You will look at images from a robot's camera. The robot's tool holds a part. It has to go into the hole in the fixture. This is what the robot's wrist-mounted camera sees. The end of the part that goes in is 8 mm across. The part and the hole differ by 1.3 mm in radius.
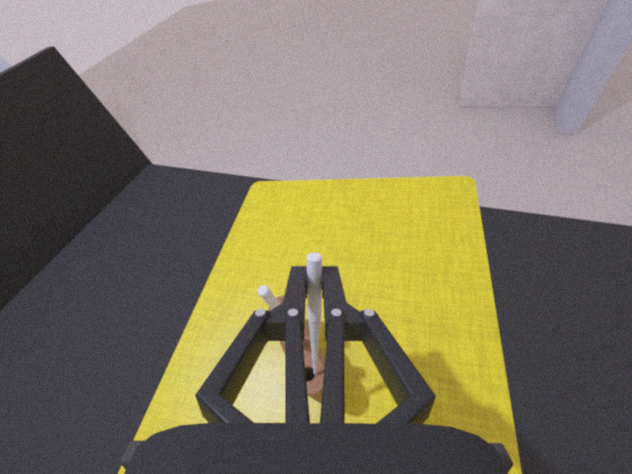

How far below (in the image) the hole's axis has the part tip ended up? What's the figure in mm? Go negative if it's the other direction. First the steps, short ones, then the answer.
Tip at (314, 373), hole at (308, 373)
Gap along the axis ≈ 3.2 mm
Pushed straight in, it lands at (315, 374)
Its miss has a component of 0.4 px down in the image
Scale that way ≈ 1.44 px/mm
Offset = 0.4 / 1.44 = 0.3 mm
Final answer: 0.3
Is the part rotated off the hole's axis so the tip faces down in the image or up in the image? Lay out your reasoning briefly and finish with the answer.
Tip at (314, 373)
50 mm back along its center line: (314, 324)
If it were straight, that would be at (297, 355)
The difference has a component of 33.1 px up in the image
At about 1.61 px/mm, that's 33.1 / 1.61 = 20.6 mm
Its back end leans asin(20.6 / 50) = 24° that way, so its tip points down in the image
Final answer: down
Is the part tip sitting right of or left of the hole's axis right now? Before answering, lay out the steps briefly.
Tip at (314, 373), hole at (308, 373)
Gap along the axis ≈ 3.2 mm
Pushed straight in, it lands at (315, 374)
Its miss has a component of 7.3 px right
Scale that way ≈ 1.29 px/mm
Offset = 7.3 / 1.29 = 5.7 mm
Final answer: right
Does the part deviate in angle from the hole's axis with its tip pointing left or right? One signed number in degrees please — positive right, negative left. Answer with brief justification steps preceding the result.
Tip at (314, 373)
50 mm back along its center line: (314, 324)
If it were straight, that would be at (297, 355)
The difference has a component of 15.3 px right
At about 1.55 px/mm, that's 15.3 / 1.55 = 9.9 mm
Its back end leans asin(9.9 / 50) = 11° that way, so its tip points left
Final answer: -11
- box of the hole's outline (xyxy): [301, 366, 315, 381]
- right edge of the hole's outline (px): (315, 373)
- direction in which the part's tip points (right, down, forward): [0.01, 0.87, 0.49]
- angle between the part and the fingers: 90°
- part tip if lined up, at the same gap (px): (307, 373)
